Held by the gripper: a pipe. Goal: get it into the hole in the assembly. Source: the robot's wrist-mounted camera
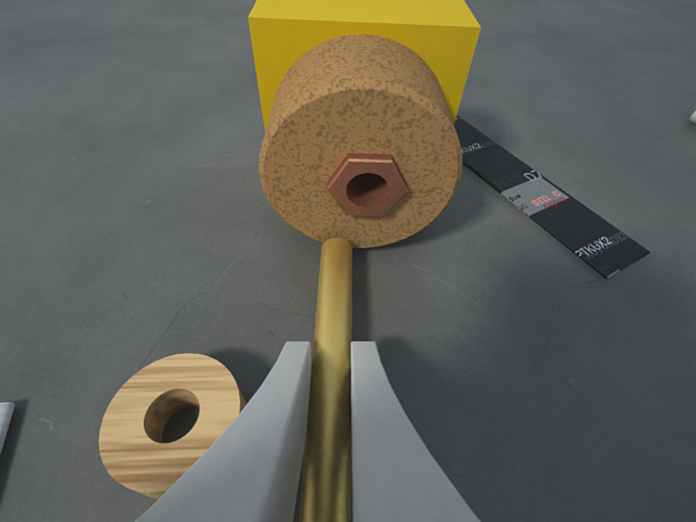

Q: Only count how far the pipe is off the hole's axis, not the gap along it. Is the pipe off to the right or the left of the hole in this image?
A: The left
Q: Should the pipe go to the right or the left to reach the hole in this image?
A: The right
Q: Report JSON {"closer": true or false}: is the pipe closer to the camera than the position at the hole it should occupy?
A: {"closer": false}
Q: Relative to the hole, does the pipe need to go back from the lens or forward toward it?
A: Forward toward the lens, 19.6 mm.
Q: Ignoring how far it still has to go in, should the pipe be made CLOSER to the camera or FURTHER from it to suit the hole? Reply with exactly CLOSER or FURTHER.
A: CLOSER
